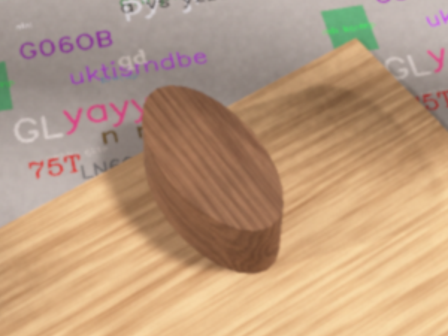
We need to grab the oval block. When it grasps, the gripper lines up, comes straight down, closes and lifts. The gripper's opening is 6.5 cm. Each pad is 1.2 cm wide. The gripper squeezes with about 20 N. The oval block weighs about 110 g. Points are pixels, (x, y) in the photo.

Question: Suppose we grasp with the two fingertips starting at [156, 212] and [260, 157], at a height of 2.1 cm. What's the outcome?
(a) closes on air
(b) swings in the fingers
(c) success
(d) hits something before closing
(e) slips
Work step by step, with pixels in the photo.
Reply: Way in: clear.
The fingers overlap it by 2.0 cm from their tips.
Width at the pads: 5.3 cm
Once gripped, the pads press on it head-on.
Weight: about 110 g
Center of mass: [211, 178], 0.3 cm horizontally from the middle of where it's gripped
The pads can hold that.
Answer: c
